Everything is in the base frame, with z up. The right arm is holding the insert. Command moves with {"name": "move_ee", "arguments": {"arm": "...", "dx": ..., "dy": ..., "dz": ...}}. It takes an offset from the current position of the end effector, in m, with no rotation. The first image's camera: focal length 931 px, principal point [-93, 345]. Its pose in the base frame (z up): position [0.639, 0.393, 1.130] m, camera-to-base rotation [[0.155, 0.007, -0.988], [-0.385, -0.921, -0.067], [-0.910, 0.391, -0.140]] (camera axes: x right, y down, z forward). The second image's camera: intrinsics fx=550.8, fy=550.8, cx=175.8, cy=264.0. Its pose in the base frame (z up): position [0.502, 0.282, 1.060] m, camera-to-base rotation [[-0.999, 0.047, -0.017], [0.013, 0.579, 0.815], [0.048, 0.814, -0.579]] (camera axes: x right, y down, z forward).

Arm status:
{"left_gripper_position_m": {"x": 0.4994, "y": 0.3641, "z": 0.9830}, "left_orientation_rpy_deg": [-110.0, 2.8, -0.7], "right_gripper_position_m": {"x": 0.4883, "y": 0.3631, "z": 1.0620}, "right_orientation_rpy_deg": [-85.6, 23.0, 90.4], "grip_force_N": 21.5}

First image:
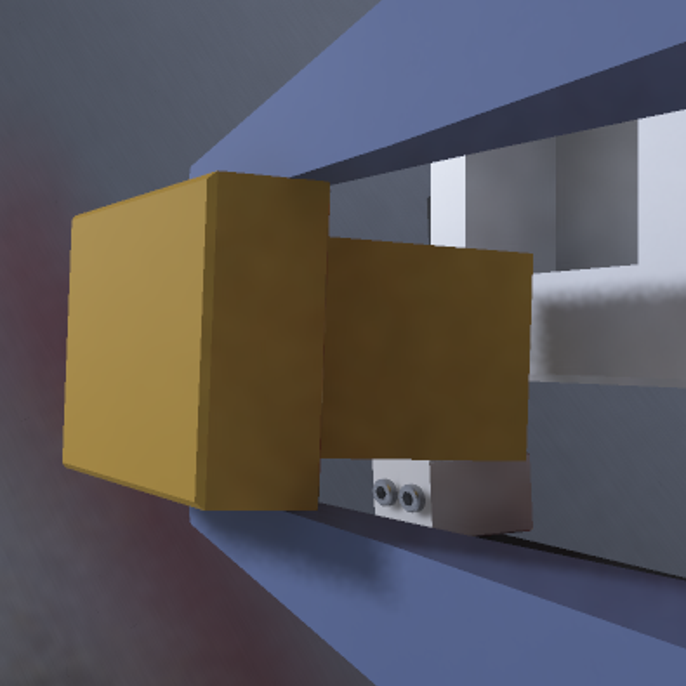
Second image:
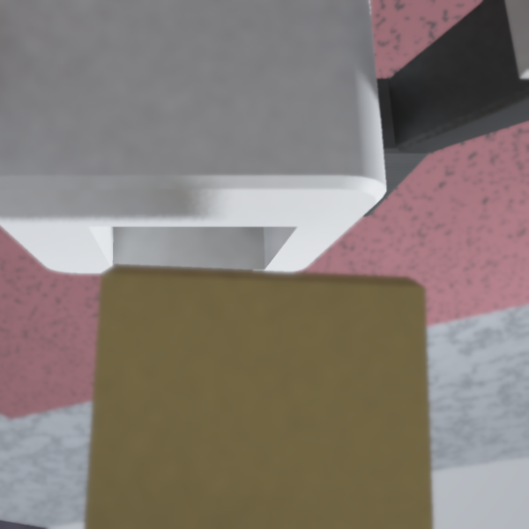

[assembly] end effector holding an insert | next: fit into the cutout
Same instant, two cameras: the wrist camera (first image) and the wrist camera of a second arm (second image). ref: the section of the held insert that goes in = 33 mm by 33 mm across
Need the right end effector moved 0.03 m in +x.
{"name": "move_ee", "arguments": {"arm": "right", "dx": 0.0300, "dy": 0.0000, "dz": 0.0000}}
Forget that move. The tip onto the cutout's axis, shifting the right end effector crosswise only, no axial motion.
{"name": "move_ee", "arguments": {"arm": "right", "dx": 0.0059, "dy": 0.0288, "dz": -0.0126}}
